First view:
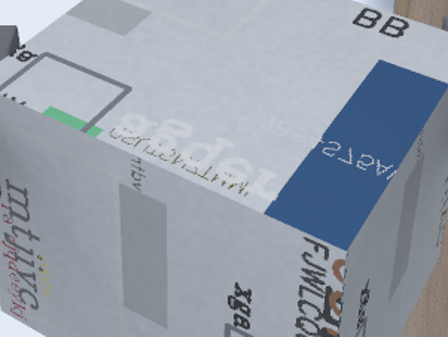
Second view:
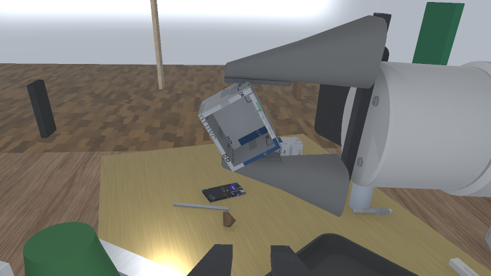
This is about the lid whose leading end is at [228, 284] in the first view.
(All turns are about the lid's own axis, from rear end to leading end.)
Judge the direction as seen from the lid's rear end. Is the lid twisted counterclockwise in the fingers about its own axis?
no

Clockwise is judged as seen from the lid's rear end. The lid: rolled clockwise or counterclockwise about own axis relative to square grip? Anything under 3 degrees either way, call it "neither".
clockwise

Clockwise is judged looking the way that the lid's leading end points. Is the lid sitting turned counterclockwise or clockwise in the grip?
clockwise

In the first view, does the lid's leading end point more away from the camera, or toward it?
away
